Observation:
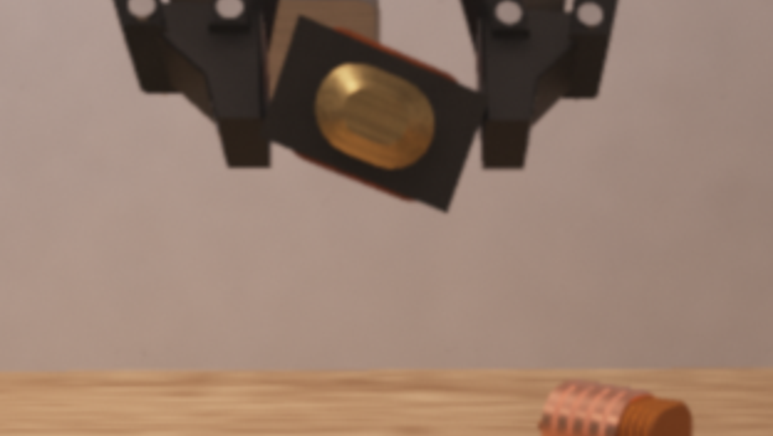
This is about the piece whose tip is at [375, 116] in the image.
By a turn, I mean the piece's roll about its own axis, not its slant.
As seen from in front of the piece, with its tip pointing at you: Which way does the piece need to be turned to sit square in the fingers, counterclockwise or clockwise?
counterclockwise
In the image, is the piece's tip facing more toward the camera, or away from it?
toward
